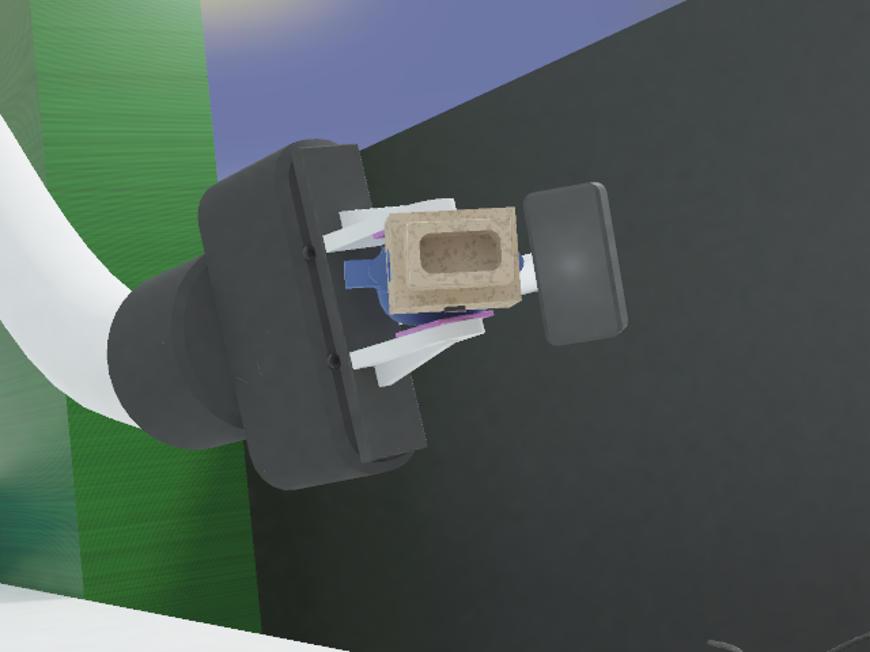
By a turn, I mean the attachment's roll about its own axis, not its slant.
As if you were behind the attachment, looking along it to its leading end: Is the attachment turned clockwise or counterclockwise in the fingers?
Counterclockwise

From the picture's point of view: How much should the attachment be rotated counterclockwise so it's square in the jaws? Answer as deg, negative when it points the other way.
9

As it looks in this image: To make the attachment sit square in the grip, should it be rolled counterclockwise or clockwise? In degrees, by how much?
9° counterclockwise

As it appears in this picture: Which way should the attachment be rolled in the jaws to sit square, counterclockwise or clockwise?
Counterclockwise
